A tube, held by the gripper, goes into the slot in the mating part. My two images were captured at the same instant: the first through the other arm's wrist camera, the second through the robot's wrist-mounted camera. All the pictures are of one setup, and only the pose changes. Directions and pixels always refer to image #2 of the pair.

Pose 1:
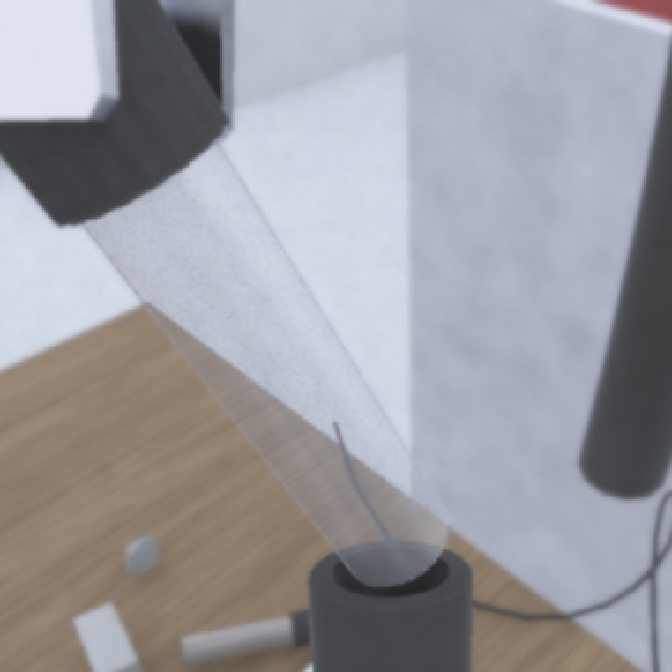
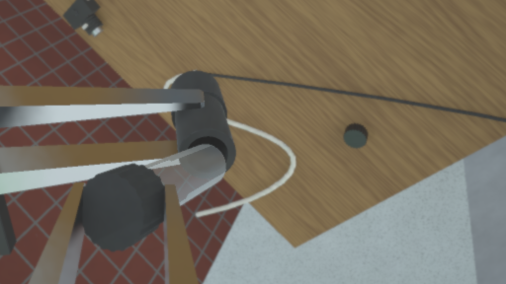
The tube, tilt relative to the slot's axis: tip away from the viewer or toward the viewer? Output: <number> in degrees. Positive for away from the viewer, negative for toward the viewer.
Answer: 28
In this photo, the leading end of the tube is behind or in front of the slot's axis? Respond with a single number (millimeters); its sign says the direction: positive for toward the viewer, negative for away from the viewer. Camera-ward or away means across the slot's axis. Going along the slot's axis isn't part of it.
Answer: -1
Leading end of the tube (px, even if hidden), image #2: x=207, y=163

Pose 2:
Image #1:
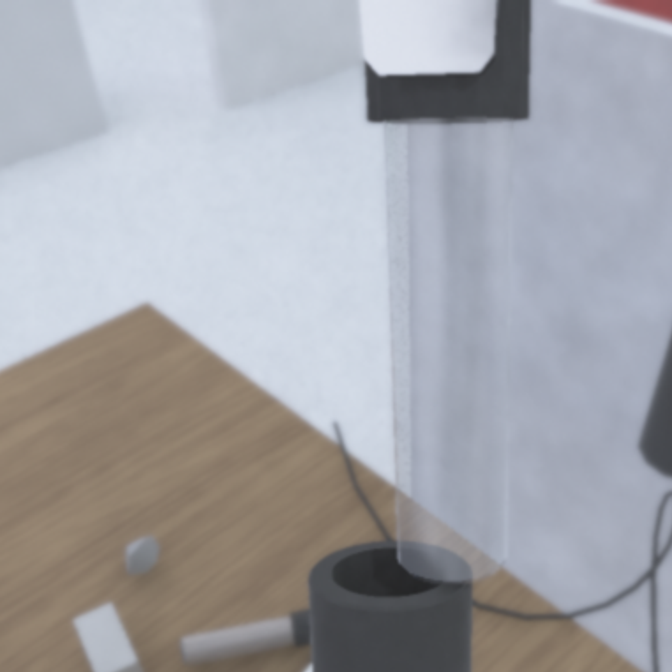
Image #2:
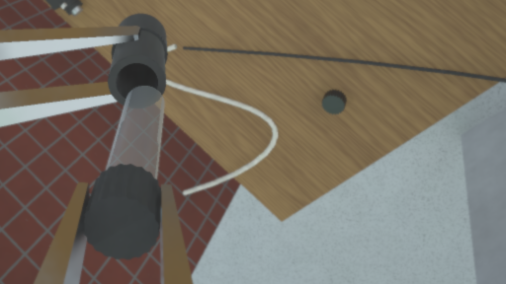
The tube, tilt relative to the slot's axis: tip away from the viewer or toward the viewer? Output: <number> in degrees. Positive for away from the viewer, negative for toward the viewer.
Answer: 0
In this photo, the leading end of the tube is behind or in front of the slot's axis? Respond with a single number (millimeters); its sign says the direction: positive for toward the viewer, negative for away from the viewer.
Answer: -8
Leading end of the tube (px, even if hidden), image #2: x=145, y=102
